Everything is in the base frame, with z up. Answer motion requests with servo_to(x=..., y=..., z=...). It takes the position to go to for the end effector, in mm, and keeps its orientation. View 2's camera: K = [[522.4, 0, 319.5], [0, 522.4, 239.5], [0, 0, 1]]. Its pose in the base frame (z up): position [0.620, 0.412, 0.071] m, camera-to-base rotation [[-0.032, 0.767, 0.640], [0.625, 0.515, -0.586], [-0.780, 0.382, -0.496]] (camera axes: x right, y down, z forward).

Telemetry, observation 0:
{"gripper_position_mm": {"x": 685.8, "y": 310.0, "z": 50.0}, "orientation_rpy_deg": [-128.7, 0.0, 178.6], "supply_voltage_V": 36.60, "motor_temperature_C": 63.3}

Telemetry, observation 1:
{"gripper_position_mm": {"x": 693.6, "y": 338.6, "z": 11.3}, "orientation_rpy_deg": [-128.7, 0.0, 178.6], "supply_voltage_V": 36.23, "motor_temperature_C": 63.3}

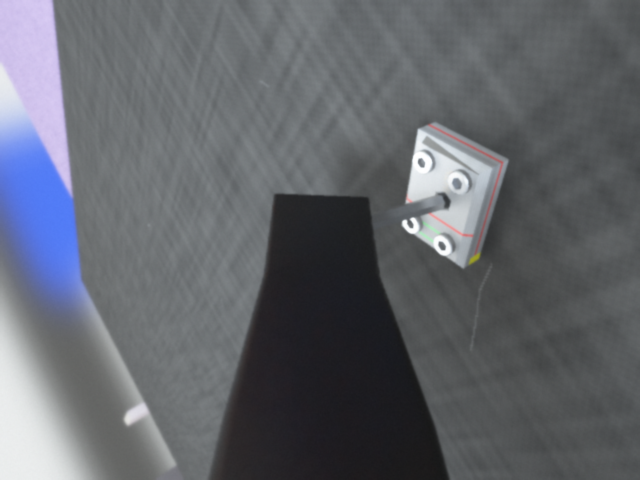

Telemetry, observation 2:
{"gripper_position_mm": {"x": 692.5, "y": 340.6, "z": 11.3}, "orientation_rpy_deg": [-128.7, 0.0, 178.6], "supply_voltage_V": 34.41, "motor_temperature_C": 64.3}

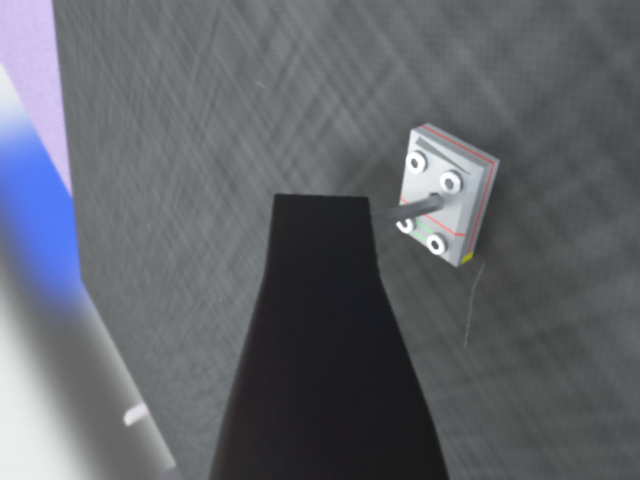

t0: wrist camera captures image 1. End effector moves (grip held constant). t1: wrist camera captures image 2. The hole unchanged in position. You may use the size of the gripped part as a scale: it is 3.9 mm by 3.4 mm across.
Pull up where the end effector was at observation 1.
{"x": 693.6, "y": 338.6, "z": 11.3}

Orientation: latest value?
[-128.7, 0.0, 178.6]

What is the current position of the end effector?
{"x": 692.5, "y": 340.6, "z": 11.3}
